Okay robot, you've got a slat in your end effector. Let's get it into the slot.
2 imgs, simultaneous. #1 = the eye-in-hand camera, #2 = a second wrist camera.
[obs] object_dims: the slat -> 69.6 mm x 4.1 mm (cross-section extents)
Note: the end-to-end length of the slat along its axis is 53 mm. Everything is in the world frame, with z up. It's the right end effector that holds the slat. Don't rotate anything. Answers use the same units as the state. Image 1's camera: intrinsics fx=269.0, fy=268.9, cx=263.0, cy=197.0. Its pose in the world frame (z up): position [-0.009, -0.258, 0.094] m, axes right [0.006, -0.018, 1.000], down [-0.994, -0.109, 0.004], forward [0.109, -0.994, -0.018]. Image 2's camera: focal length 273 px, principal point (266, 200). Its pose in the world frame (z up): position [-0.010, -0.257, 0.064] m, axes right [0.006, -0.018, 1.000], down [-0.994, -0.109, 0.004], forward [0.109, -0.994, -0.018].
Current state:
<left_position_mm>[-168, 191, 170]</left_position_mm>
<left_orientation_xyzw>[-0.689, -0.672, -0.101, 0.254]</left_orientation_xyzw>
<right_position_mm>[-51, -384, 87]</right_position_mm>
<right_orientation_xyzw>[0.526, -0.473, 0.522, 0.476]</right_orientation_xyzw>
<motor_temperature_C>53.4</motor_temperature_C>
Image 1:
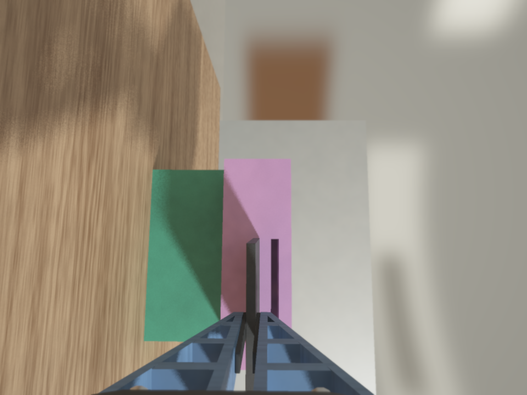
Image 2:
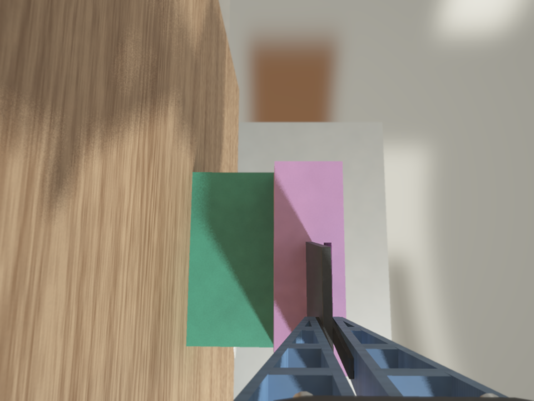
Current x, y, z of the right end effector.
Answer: [-51, -384, 87]
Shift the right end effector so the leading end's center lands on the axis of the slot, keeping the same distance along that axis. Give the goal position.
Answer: [-52, -384, 98]
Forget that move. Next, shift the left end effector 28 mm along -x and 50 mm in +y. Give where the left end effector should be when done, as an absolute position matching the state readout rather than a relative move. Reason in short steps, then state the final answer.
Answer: Now at [-168, 191, 170]
Move by [-28, 50, 0]
x: -168 - 28 = -196
y: 191 + 50 = 241
z: 170 + 0 = 170
So: [-196, 241, 170]
